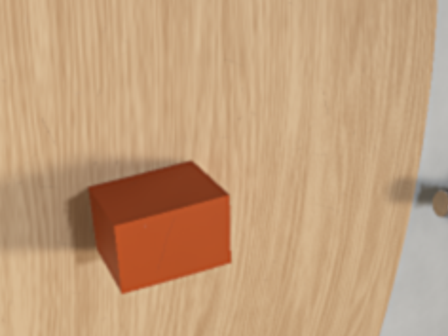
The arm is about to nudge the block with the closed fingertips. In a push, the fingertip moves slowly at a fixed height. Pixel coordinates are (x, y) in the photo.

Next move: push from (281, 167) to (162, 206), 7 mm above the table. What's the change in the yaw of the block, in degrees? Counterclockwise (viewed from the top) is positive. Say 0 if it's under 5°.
0

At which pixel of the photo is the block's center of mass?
(159, 224)
